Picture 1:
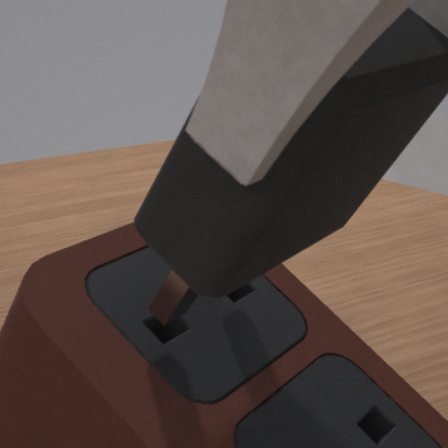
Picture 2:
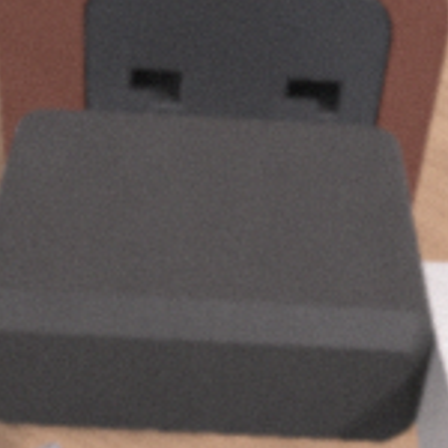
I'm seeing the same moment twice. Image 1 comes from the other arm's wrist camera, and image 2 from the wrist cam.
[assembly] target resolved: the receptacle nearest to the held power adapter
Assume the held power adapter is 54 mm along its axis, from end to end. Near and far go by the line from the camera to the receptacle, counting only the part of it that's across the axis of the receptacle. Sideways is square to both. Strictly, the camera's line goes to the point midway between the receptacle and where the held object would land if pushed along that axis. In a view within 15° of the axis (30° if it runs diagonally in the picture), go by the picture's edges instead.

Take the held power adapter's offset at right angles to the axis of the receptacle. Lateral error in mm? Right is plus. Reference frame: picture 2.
-3 mm

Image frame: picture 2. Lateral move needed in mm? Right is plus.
3 mm
